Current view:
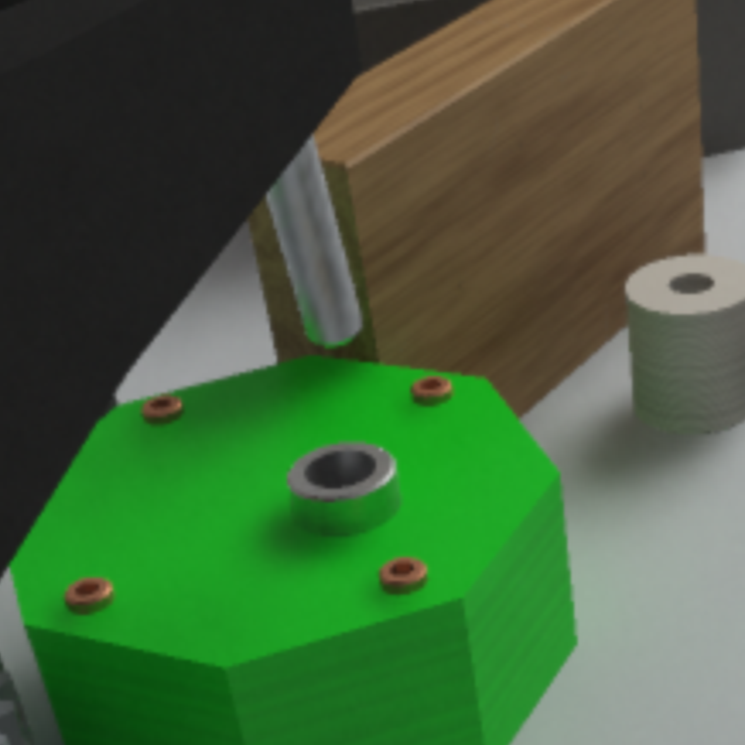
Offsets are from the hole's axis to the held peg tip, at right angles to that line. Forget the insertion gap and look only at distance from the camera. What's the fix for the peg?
Move it away from the camera.
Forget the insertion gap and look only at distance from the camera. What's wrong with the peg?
Too close to the camera.
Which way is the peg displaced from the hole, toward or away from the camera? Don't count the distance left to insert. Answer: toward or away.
toward
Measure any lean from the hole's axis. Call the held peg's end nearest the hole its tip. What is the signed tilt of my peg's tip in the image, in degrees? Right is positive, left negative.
5°
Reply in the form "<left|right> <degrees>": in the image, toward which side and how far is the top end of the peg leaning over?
left 5
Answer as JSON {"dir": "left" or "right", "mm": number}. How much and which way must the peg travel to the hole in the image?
{"dir": "left", "mm": 2.5}
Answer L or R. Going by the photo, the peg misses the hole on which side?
R
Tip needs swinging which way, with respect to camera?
Toward the camera.
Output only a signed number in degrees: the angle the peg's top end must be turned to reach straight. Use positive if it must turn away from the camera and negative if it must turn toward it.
5
